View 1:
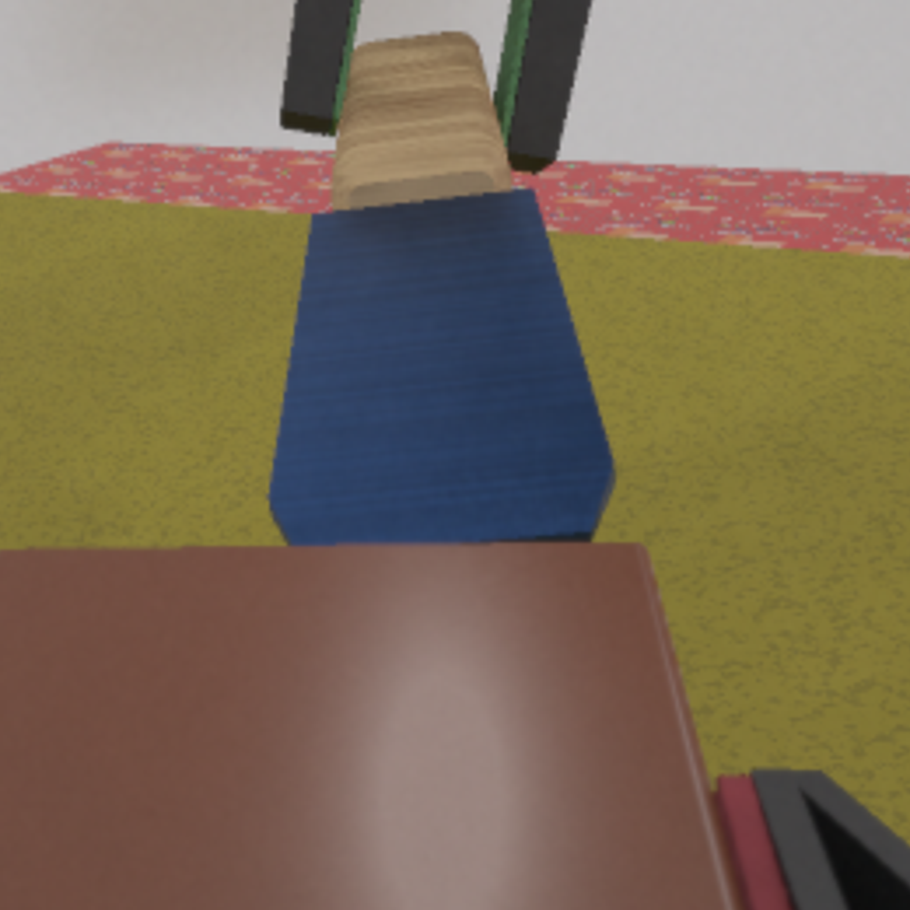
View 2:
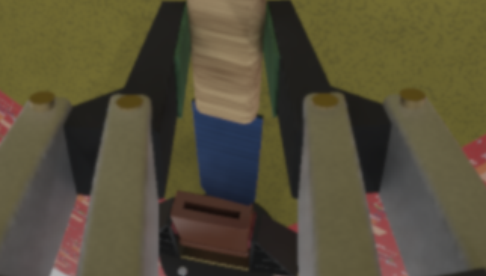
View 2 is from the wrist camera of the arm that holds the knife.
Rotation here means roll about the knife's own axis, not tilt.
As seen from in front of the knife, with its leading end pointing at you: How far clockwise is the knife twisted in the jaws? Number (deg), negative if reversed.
-18
